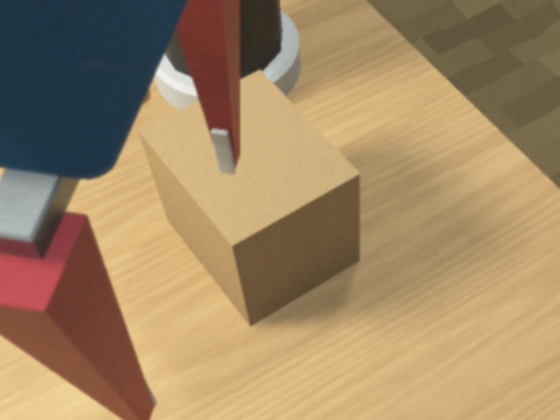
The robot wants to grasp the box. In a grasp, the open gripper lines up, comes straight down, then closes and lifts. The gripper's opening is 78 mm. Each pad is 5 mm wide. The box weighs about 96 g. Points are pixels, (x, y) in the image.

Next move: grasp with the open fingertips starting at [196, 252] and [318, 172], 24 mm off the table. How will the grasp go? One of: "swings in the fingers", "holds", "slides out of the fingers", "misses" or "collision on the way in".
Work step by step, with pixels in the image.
Way in: clear.
The fingers overlap it by 44 mm from their tips.
Width at the pads: 68 mm
Once gripped, the pads press on it about 5° from head-on.
Weight: about 96 g
Center of mass: [255, 199], 2 mm horizontally from the middle of where it's gripped
The pads can hold that.
Answer: holds
